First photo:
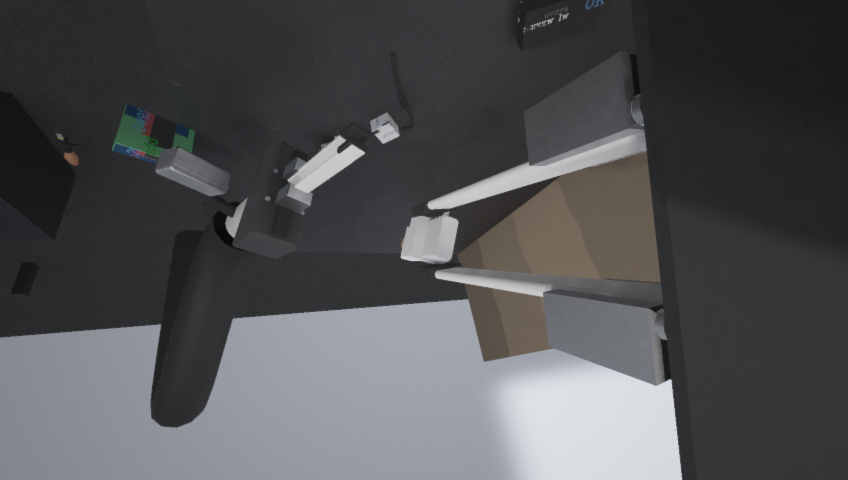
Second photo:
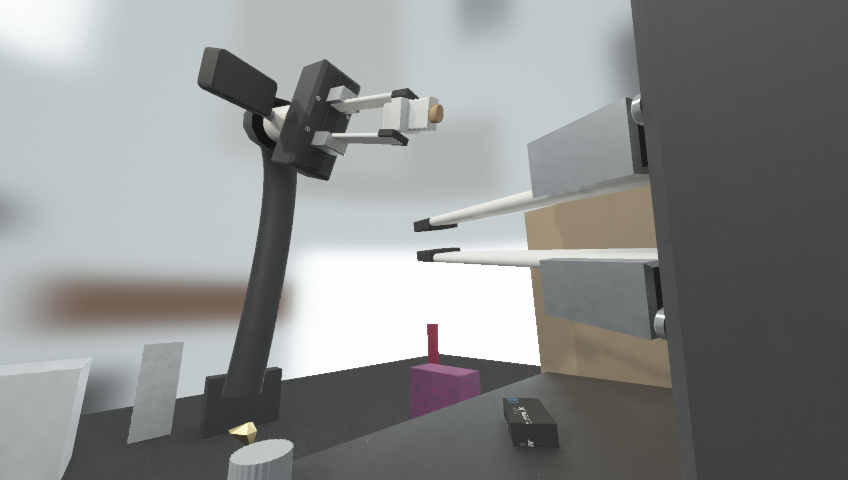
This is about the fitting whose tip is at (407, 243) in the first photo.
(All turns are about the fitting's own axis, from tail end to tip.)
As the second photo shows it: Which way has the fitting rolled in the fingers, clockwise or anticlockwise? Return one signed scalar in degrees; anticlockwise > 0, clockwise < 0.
20
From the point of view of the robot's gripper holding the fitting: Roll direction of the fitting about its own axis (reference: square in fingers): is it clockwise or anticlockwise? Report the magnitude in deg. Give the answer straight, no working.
clockwise, 20 deg
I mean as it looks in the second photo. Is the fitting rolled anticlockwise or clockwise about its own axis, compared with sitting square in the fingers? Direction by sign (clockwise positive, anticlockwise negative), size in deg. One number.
-20
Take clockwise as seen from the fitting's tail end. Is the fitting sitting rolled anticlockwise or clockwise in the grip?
clockwise
